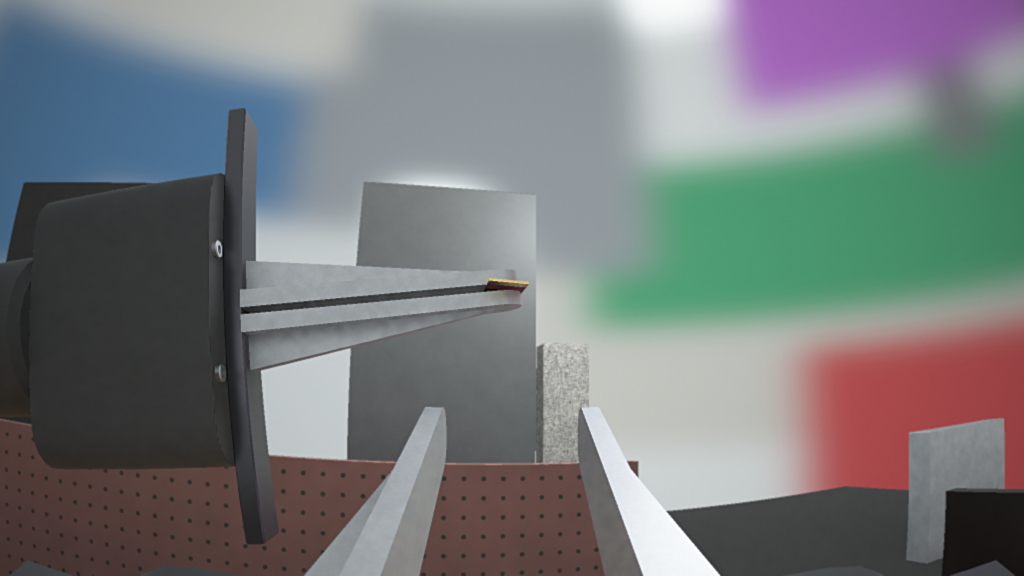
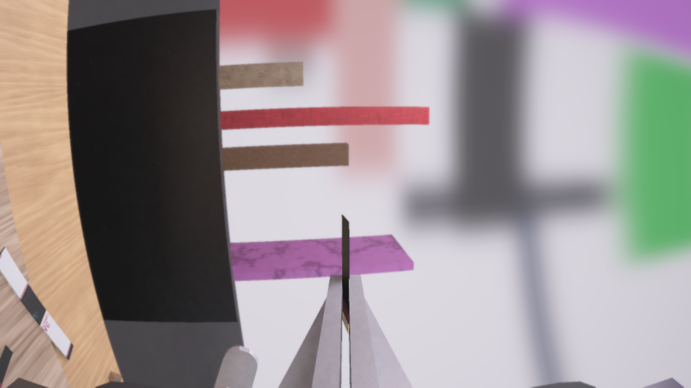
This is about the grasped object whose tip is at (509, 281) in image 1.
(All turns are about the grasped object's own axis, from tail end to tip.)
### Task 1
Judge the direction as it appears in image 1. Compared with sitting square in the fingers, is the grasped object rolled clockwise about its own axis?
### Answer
yes
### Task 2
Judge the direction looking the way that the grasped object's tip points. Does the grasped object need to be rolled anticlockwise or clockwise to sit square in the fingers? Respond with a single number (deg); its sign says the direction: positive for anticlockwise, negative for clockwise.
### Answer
-11
